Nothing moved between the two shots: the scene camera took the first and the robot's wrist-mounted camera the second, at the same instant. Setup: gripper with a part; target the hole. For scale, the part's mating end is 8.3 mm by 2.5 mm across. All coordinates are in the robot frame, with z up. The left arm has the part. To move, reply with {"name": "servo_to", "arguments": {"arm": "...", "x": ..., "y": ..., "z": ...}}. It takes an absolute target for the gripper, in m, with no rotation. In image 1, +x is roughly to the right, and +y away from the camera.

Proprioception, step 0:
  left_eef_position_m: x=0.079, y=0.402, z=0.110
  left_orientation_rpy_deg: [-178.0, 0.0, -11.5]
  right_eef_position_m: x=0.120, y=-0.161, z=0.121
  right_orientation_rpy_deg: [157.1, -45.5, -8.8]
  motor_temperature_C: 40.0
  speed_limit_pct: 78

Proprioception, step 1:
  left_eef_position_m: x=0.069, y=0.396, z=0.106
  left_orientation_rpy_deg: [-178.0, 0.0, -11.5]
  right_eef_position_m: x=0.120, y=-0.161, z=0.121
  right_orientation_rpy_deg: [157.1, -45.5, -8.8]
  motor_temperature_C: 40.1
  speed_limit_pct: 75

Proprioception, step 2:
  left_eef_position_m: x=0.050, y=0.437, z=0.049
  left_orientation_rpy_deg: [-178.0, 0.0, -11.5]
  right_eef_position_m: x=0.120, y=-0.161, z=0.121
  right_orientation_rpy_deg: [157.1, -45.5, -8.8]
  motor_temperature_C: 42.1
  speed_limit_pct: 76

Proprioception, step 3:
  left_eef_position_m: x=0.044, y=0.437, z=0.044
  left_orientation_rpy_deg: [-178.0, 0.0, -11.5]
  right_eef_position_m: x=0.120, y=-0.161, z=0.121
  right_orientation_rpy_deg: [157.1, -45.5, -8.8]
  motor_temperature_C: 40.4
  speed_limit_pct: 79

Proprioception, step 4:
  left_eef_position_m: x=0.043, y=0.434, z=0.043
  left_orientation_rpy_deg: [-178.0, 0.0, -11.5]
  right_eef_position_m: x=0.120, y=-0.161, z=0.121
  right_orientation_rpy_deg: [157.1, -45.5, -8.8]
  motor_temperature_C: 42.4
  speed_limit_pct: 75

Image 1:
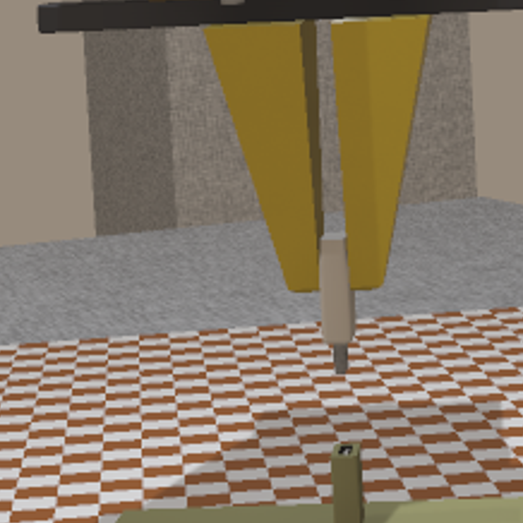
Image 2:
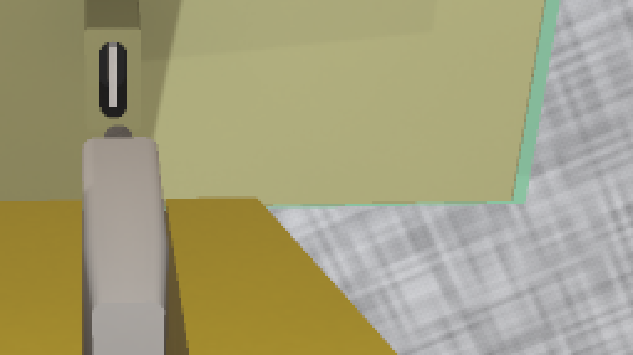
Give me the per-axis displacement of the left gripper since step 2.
x=-0.007, y=-0.003, z=-0.006
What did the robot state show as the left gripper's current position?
x=0.043, y=0.434, z=0.043
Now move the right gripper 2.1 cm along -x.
{"name": "servo_to", "arguments": {"arm": "right", "x": 0.099, "y": -0.161, "z": 0.121}}
